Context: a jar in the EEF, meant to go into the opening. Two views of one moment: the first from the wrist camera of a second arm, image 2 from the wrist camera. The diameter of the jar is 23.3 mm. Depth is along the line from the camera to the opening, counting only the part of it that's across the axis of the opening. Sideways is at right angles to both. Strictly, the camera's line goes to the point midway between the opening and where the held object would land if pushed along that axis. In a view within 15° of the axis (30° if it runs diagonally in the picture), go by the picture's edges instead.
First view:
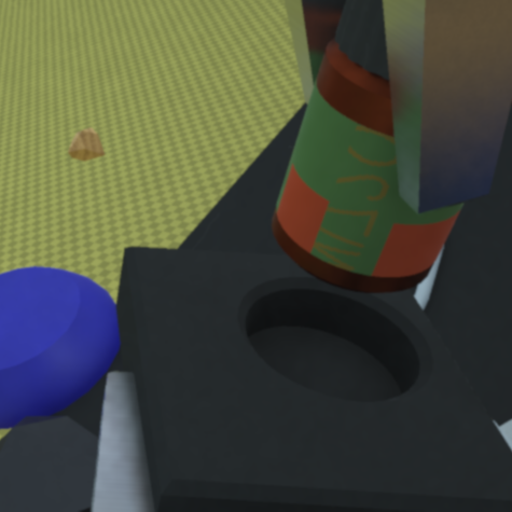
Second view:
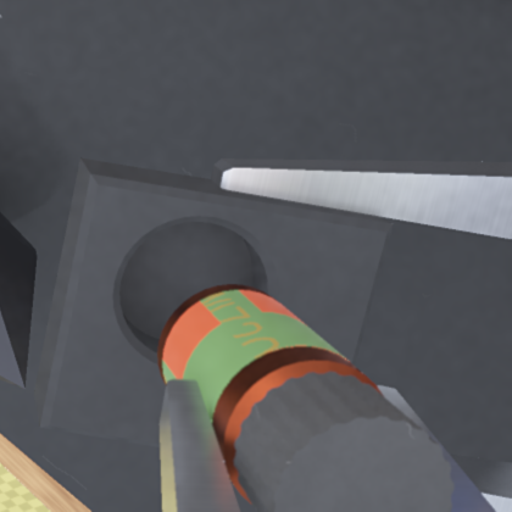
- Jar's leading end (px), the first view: x=345, y=249
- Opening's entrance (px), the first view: x=332, y=333
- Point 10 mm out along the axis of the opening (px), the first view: x=348, y=285
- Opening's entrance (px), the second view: x=195, y=295
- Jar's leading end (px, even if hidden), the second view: x=221, y=345
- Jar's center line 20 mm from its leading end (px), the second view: x=272, y=401
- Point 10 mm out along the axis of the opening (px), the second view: x=210, y=315
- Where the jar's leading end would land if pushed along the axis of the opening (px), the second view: x=195, y=308
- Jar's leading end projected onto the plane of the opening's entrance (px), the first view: x=318, y=334
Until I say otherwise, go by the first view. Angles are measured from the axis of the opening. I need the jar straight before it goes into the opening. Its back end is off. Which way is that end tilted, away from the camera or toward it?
Toward the camera.
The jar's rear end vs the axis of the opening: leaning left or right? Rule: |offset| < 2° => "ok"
Right
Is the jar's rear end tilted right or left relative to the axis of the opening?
Right
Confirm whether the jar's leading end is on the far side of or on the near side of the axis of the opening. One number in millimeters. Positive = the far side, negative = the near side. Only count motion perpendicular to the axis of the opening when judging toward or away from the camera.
-1.6
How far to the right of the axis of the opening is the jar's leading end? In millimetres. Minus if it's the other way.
-1.9
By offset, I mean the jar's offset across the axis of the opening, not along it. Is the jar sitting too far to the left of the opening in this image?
Yes
